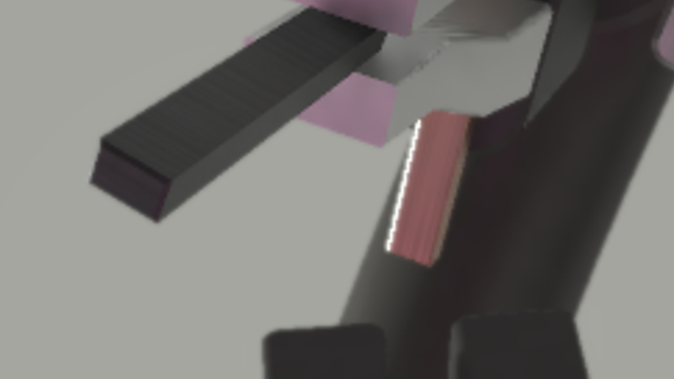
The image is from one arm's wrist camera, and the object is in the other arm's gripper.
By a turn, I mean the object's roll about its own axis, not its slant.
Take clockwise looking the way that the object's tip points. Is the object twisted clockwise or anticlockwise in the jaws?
Anticlockwise
